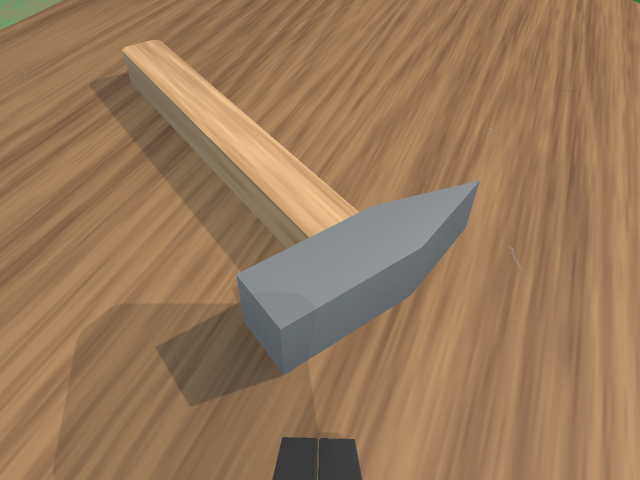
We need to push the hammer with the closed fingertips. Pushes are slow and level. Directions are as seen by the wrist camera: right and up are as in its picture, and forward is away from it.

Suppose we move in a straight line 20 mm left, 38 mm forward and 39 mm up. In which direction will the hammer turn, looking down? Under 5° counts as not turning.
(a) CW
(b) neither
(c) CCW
a
